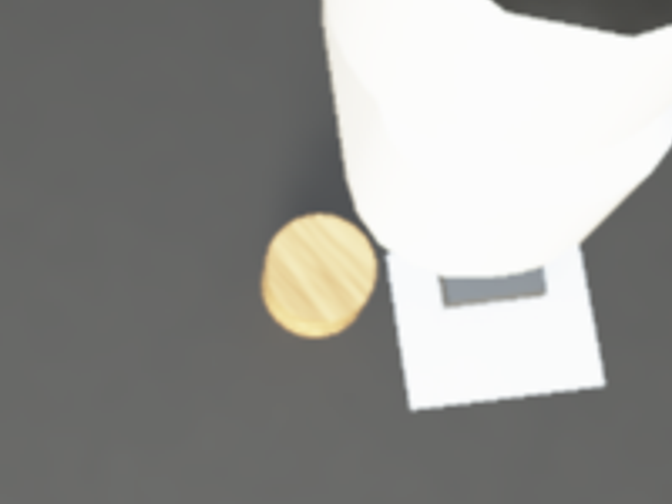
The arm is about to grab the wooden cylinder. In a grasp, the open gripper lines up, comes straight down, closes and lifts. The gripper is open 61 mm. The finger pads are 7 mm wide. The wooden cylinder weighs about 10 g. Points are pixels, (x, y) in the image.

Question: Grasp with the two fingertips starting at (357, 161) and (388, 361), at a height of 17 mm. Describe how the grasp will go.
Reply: A finger catches its edge, and pushes it aside.
